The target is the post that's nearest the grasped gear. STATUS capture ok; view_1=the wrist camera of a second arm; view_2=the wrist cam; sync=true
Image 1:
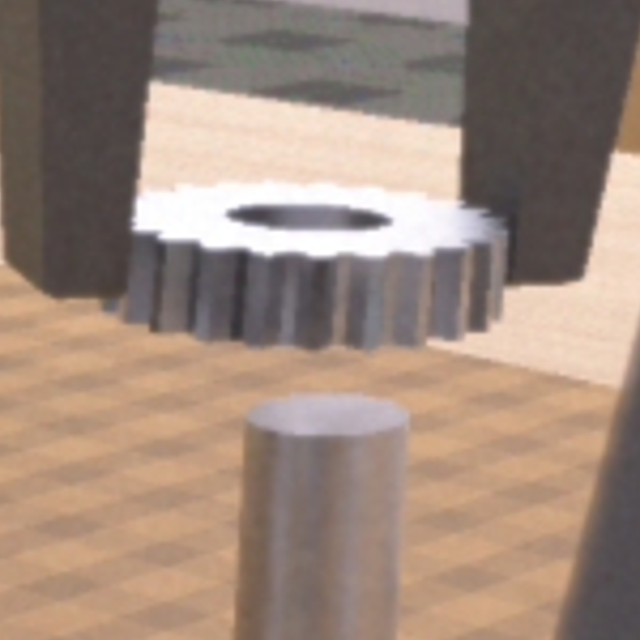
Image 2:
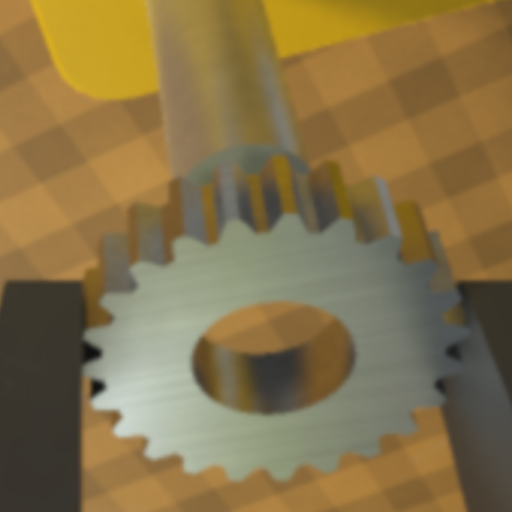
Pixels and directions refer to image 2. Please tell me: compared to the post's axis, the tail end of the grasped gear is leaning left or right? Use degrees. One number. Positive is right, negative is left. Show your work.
Leading end at x=263, y=299
10 mm back along its center line: x=276, y=381
If it were straight, that would be at x=280, y=380
The difference has a component of 4.3 px left
At about 11.75 px/mm, that's 4.3 / 11.75 = 0.4 mm
Its tail end leans asin(0.4 / 10) = 2° that way, so its leading end points right
Answer: -2
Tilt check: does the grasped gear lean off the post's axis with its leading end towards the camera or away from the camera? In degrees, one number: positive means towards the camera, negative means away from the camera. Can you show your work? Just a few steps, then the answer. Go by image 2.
If it were straight, the grasped gear would be seen about 45° from end-on
It's seen about 45° from end-on
Its tail end leans 45 - 45 = 0°
Answer: 0
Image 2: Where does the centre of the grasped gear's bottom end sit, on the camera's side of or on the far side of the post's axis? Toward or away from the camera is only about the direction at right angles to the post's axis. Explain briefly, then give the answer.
Image 2: leading end at x=263, y=299, post at x=247, y=201
Image 1: leading end at x=301, y=307, post at x=327, y=414
Let g be the gap along the axis, d the offset away from image 2's camera, and s the offset to the right in image 2
s ≈ -0.4 mm
In image 2 it looks 9.2 mm out along the axis: 0.65 g + 0.76 d = 9.2
In image 1 it looks 8.7 mm out along the axis: 0.97 g + 0.21 d - 0.14 s = 8.7
Solving: g = 7.7 mm, d = 5.5 mm
Answer: far side
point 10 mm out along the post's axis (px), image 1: x=334, y=293
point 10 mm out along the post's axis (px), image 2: x=262, y=272
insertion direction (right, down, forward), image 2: [-0.03, -0.60, 0.80]
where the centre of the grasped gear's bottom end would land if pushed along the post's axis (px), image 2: x=251, y=244
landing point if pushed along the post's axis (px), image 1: x=296, y=399
